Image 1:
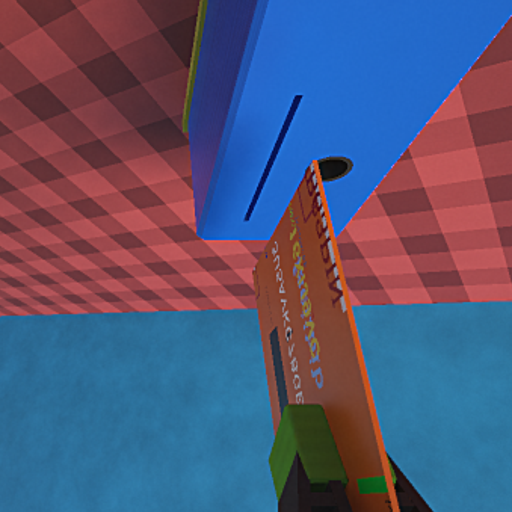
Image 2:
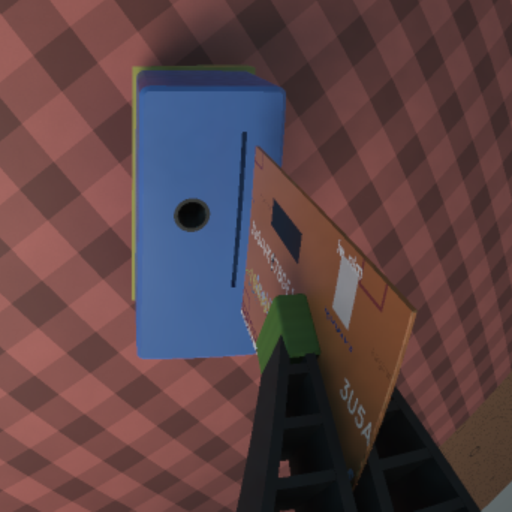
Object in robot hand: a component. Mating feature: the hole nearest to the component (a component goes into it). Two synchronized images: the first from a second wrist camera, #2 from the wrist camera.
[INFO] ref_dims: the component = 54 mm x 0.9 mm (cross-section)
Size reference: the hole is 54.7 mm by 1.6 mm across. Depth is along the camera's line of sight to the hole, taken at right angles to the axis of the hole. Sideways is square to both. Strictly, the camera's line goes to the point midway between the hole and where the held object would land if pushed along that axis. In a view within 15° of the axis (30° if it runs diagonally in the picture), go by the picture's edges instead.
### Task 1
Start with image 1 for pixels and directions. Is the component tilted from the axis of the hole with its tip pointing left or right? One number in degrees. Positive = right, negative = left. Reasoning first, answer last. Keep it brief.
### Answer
Tip at (278, 225)
30 mm back along its center line: (300, 352)
If it were straight, that would be at (300, 352)
The difference has a component of 0.0 px right
At about 5.0 px/mm, that's 0.0 / 5.0 = 0.0 mm
Its rear end leans asin(0.0 / 30) = 0° that way
Final answer: 0
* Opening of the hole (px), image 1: (267, 169)
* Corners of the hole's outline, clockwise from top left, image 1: (294, 97), (301, 97), (248, 220), (243, 220)
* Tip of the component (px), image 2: (250, 234)
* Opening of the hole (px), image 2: (239, 214)
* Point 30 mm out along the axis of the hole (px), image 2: (262, 255)
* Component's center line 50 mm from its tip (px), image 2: (302, 330)
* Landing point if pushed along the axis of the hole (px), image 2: (238, 213)
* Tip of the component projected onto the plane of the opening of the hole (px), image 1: (268, 169)

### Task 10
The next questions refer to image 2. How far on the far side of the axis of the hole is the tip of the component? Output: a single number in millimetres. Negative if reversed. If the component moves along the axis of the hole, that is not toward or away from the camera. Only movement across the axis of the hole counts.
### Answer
-0.2

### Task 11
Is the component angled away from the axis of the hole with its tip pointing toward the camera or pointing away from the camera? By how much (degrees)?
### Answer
0 degrees

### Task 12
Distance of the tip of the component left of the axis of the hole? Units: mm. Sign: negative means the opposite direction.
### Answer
0.2
